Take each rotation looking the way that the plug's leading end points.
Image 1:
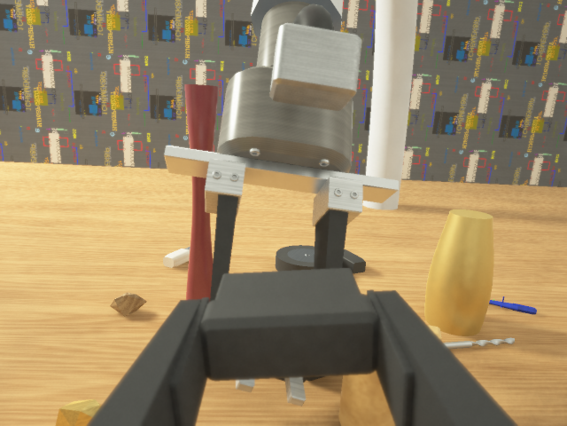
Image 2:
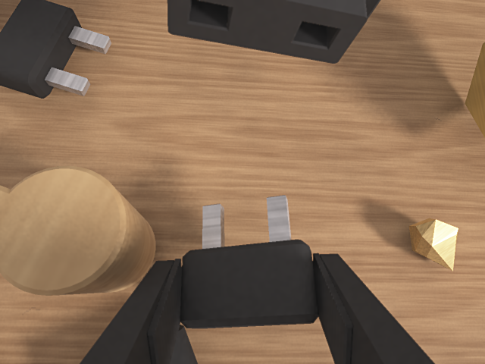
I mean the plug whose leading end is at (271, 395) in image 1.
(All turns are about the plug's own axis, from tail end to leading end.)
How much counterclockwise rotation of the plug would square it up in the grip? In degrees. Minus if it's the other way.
-14
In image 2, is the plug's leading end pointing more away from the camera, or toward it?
Away
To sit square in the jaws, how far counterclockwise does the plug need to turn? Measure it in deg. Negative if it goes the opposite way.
-14
